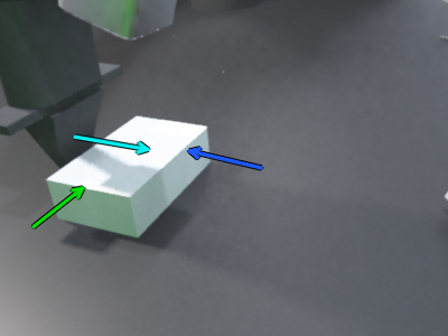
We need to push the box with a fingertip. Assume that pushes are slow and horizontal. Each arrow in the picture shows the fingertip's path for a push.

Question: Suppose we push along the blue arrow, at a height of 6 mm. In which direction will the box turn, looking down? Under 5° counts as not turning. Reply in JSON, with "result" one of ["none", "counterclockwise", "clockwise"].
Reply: {"result": "counterclockwise"}
